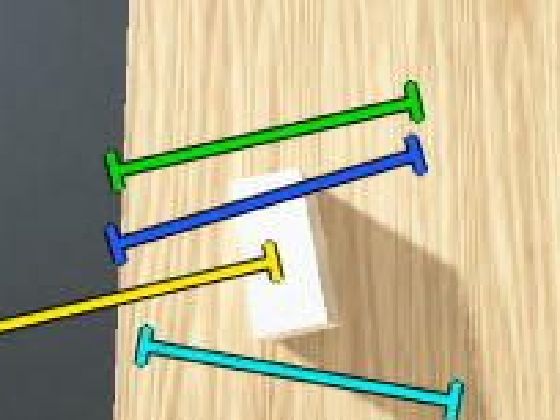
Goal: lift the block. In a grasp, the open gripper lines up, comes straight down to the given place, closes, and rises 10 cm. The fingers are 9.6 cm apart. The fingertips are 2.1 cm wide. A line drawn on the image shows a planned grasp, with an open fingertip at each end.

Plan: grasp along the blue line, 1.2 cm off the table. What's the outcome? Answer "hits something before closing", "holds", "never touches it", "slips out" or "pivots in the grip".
holds
